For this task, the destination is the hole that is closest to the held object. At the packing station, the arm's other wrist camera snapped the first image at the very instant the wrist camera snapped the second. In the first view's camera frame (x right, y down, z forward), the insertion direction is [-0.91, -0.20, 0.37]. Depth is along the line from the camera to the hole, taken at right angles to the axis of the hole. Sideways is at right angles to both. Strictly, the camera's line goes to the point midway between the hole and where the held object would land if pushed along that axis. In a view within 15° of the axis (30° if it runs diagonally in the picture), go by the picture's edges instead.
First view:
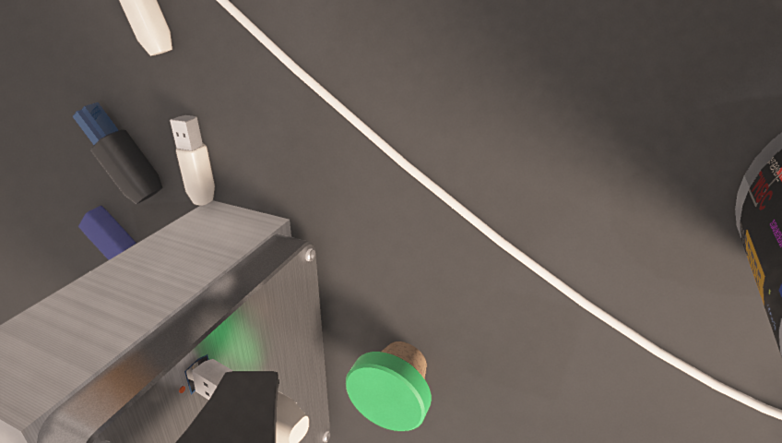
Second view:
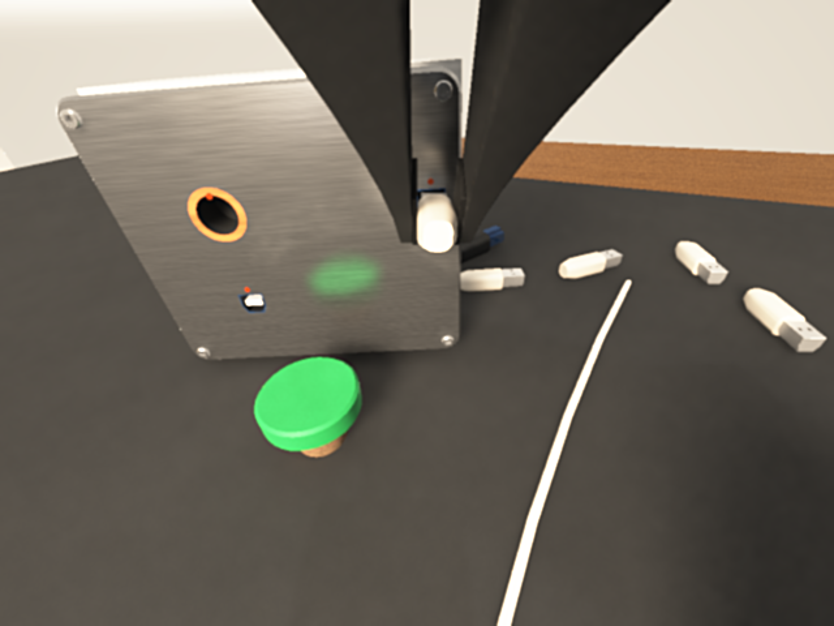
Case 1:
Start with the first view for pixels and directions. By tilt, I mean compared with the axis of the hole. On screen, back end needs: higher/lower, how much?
Higher, 6°

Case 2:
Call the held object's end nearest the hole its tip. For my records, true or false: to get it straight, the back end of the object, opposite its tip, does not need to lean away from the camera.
False

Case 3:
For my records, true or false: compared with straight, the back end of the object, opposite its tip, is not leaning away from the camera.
True

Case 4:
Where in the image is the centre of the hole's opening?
(198, 372)

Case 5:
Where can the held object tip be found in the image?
(203, 373)

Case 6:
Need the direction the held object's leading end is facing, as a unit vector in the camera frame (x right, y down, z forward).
[-0.84, -0.26, 0.47]

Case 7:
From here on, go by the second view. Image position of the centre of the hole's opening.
(431, 202)

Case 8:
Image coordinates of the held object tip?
(433, 204)

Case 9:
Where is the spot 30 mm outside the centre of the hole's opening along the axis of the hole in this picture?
(434, 240)

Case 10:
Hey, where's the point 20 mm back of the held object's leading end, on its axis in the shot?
(435, 219)

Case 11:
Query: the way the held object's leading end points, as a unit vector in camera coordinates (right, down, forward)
[0.01, -0.48, 0.88]

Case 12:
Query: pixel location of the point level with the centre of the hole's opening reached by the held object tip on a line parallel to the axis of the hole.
(433, 202)

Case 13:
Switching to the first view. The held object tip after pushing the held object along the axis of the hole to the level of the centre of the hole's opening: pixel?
(198, 371)
